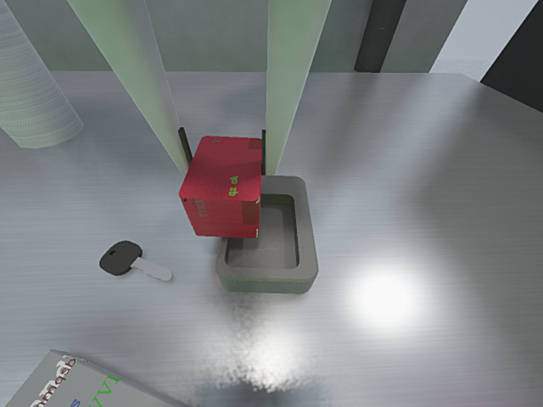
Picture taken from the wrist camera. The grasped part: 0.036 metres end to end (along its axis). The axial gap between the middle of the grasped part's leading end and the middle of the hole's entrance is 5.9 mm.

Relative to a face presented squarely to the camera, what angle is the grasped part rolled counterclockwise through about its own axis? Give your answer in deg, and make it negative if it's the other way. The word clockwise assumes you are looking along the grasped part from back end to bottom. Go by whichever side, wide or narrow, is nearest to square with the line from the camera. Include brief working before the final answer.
Across its bottom, its midline runs from [203, 201] to [260, 204]
Square to the camera, that would run from [202, 206] to [260, 199]
So it's rolled about 13° clockwise
Answer: -13
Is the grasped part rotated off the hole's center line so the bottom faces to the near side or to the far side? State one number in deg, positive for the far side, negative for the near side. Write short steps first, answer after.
Bottom at [231, 202]
30 mm back along its center line: [227, 171]
If it were straight, that would be at [226, 170]
The difference has a component of 0.6 px to the near side
At about 1.06 px/mm, that's 0.6 / 1.06 = 0.6 mm
Its back end leans asin(0.6 / 30) = 1° that way, so its bottom points to the far side
Answer: 1
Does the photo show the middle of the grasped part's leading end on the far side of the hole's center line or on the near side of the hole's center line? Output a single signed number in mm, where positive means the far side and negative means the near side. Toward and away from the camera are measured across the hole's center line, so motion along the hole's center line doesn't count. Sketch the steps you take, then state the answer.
Bottom at [231, 202], hole at [263, 225]
Gap along the axis ≈ 5.9 mm
Pushed straight in, it lands at [232, 208]
Its miss has a component of 19.7 px to the far side
Scale that way ≈ 1.11 px/mm
Offset = 19.7 / 1.11 = 17.7 mm
Answer: 17.7
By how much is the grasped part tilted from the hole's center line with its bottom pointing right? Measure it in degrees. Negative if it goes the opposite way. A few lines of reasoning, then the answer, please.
Bottom at [231, 202]
30 mm back along its center line: [227, 171]
If it were straight, that would be at [226, 170]
The difference has a component of 0.7 px right
At about 1.67 px/mm, that's 0.7 / 1.67 = 0.4 mm
Its back end leans asin(0.4 / 30) = 1° that way, so its bottom points left
Answer: -1
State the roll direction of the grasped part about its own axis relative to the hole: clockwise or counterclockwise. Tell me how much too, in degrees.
0°
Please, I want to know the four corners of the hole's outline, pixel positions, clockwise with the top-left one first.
[235, 192], [293, 194], [300, 269], [222, 266]
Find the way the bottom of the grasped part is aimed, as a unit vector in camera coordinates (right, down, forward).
[-0.03, 0.66, 0.75]
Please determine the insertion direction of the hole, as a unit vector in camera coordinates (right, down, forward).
[-0.02, 0.67, 0.74]
